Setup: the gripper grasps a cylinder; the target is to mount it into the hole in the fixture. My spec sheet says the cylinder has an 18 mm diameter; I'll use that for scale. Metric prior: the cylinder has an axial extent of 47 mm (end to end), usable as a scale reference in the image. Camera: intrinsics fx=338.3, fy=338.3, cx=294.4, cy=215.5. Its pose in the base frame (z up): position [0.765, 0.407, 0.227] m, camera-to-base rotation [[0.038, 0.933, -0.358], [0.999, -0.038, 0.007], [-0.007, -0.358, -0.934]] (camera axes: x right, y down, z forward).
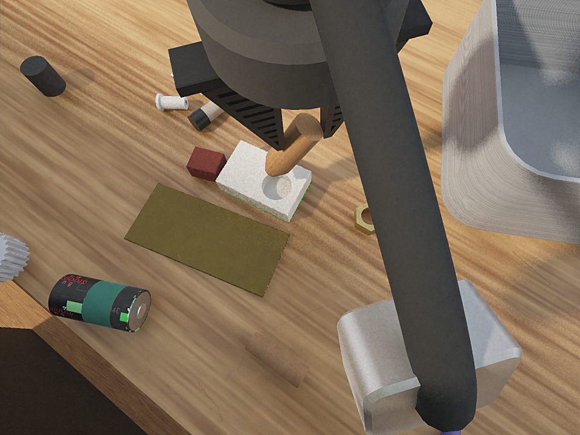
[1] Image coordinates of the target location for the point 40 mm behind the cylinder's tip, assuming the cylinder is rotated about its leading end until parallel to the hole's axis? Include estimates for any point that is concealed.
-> (263, 138)
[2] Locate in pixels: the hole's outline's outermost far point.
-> (273, 172)
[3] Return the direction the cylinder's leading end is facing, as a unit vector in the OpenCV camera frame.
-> [-0.49, 0.40, 0.78]
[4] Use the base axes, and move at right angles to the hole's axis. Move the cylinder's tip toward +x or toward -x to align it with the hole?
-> +x
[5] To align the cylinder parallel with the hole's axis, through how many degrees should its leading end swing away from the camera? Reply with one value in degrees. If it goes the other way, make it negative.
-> +1
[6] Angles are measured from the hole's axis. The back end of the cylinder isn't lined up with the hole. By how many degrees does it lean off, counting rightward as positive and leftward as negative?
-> +33°
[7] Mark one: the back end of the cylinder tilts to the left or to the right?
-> right
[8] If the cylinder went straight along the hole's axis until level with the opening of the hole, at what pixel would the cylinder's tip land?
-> (273, 180)
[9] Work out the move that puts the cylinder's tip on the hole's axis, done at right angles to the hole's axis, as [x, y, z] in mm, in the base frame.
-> [4.4, 1.9, -0.2]
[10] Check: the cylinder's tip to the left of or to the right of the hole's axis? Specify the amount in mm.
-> left, 1.0 mm
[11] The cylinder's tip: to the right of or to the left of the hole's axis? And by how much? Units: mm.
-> left, 1.0 mm
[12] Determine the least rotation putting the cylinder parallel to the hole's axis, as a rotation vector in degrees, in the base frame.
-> [32, 8, -2]
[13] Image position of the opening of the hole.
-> (276, 185)
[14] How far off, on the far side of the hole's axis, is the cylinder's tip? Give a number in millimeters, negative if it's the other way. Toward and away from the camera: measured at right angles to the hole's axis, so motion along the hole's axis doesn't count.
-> +4.7
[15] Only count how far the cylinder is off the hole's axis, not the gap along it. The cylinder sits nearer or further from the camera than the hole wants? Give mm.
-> Further, 4.7 mm.
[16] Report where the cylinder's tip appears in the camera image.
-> (271, 170)
